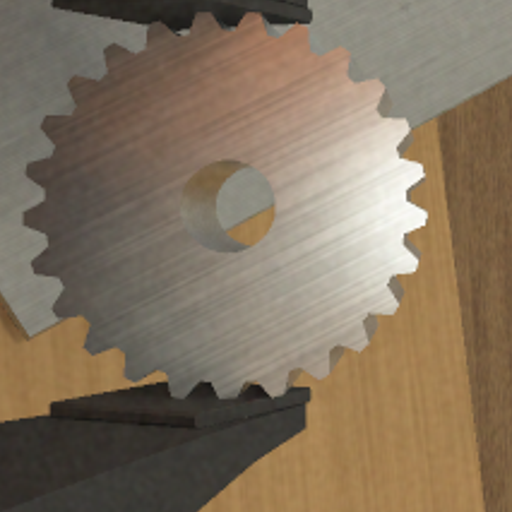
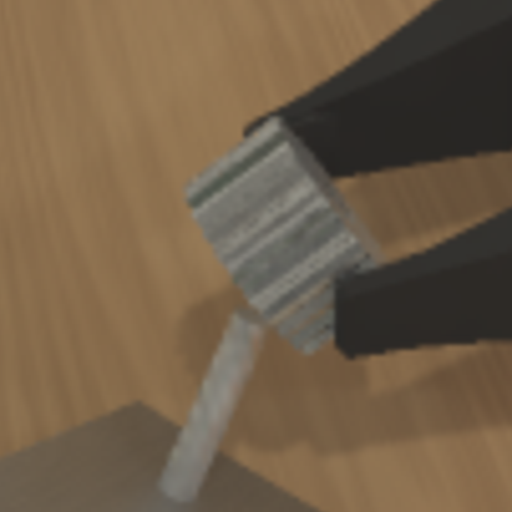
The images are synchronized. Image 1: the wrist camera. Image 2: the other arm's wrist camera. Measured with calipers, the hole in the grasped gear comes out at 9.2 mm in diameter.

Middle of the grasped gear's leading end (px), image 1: (257, 206)
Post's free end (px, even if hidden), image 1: (182, 182)
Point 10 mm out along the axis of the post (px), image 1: (204, 207)
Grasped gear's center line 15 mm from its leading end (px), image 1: (237, 206)
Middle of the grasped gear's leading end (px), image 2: (248, 268)
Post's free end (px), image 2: (253, 317)
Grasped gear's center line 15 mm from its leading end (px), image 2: (313, 220)
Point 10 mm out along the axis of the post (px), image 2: (274, 271)
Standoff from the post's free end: 9.6 mm
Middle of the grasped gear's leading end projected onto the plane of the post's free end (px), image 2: (228, 313)
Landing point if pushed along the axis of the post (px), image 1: (234, 183)
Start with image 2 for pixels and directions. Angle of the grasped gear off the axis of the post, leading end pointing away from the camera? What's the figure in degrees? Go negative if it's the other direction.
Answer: -5
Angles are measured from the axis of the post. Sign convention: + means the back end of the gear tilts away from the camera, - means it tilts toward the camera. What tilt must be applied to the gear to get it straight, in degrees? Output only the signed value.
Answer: -5
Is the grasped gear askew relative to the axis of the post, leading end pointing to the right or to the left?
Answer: Left
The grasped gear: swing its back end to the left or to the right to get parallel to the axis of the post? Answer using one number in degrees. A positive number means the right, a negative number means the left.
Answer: -29
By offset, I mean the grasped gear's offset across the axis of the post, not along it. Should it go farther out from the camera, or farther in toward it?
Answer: Farther out from the camera, 4.0 mm.
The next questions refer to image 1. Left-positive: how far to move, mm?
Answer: 6.0 mm
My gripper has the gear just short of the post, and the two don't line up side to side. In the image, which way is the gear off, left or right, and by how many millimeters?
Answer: Right, 6.0 mm
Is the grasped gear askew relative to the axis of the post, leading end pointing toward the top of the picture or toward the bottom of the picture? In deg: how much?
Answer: 19° down
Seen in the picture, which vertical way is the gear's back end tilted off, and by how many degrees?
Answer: Up, 19°
